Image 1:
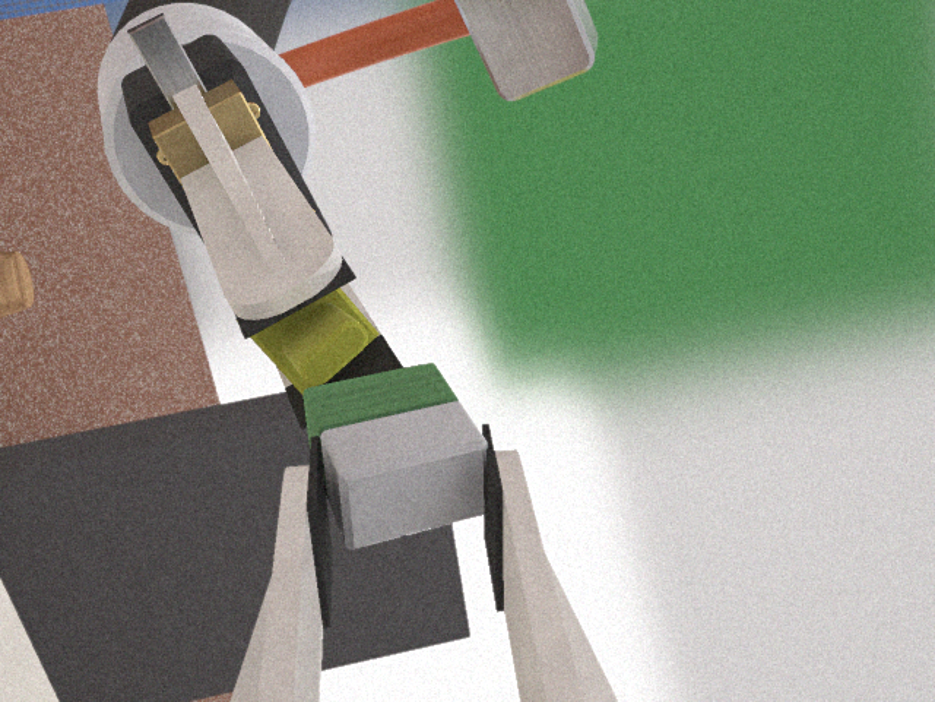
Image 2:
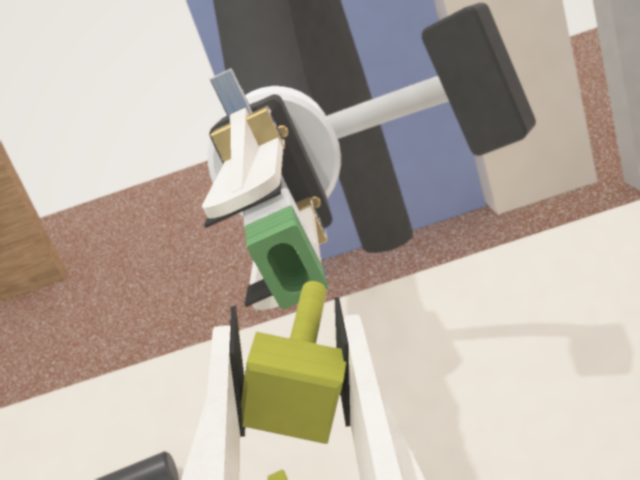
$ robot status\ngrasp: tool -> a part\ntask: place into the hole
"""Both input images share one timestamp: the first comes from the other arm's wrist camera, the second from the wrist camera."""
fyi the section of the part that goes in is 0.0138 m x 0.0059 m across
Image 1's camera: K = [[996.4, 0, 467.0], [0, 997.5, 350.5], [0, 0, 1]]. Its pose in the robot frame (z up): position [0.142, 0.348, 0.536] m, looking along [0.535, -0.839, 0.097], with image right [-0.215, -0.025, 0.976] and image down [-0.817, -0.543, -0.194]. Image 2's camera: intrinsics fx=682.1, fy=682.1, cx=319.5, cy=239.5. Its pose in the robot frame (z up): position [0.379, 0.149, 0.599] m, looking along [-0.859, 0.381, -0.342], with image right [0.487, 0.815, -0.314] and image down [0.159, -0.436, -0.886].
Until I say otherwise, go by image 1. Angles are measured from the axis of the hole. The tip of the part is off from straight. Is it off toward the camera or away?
toward
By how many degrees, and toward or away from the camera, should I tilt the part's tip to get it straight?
16.9 degrees, away from the camera.
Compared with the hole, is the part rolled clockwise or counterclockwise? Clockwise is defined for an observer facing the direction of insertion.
clockwise
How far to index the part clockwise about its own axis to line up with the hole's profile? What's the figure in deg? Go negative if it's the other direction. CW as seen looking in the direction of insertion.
-31.1
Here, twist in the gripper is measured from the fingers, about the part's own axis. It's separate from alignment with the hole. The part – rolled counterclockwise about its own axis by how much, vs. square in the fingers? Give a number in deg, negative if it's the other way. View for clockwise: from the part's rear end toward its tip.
-10.2
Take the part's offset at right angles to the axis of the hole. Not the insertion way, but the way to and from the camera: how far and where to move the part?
4 mm farther from the camera
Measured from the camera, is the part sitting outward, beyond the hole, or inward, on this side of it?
Inward
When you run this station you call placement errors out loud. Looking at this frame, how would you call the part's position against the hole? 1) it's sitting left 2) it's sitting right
1
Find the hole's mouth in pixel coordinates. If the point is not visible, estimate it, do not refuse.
(373, 411)
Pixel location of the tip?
(335, 354)
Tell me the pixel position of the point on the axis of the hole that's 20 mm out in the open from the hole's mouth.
(343, 353)
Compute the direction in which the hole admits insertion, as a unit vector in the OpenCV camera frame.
[0.35, 0.47, -0.81]
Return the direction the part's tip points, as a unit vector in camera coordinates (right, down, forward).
[0.32, 0.19, -0.93]
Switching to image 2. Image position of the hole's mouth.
(288, 268)
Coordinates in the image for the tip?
(312, 301)
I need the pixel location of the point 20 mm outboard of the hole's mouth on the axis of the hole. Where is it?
(297, 312)
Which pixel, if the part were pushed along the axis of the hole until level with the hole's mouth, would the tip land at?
(305, 270)
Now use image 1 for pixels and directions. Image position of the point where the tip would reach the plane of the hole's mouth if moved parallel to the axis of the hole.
(356, 396)
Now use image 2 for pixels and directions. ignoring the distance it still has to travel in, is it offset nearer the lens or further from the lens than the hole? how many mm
further from the lens, 2 mm
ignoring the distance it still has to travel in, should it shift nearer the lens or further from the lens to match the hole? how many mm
nearer the lens, 2 mm
